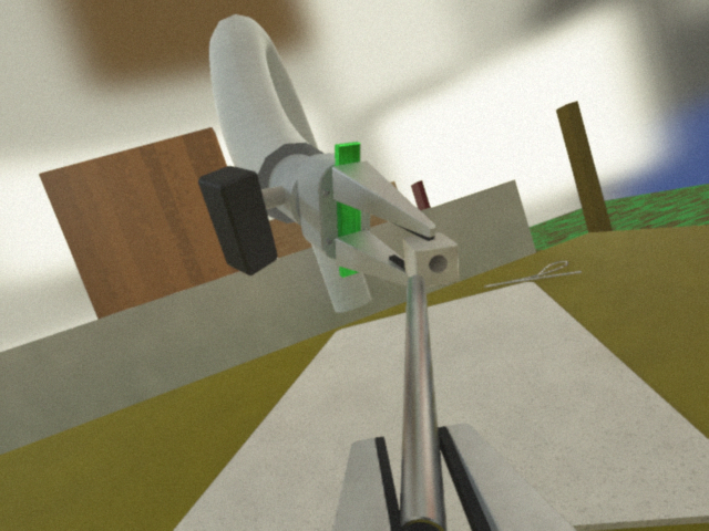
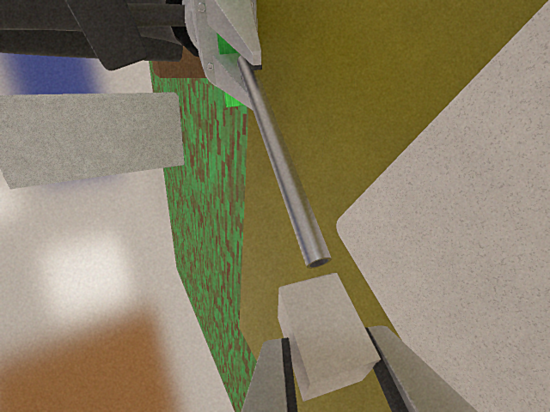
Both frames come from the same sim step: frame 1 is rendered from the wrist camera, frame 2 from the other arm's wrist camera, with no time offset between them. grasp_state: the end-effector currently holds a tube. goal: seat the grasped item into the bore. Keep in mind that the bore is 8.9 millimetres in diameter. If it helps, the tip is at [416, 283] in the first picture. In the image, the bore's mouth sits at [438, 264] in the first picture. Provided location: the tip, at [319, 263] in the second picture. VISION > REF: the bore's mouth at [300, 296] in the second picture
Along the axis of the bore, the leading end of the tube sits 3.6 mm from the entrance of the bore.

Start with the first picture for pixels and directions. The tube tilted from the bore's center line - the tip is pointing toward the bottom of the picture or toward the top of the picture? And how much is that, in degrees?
2° up
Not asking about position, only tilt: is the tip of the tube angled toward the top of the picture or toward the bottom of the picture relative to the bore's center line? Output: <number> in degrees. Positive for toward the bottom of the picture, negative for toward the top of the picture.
-2
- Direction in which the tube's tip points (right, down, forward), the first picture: [0.15, -0.34, 0.93]
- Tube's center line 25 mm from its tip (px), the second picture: [295, 198]
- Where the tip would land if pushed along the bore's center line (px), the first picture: [414, 280]
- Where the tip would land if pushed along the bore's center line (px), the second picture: [323, 272]
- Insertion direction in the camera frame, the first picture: [-0.08, -0.31, 0.95]
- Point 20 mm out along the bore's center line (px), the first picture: [452, 278]
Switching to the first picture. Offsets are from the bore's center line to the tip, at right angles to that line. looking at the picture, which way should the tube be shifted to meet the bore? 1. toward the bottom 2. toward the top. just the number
2
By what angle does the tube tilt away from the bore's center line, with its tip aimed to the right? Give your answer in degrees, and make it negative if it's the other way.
13
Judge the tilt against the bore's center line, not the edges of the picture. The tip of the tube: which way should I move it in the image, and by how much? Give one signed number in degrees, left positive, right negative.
13°
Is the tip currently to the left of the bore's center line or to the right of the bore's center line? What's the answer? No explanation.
Left
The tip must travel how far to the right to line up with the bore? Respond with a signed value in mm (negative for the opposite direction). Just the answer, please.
11
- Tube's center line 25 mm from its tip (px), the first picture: [416, 307]
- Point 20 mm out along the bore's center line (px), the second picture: [282, 249]
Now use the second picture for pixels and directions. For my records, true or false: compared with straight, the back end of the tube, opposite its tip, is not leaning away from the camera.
True
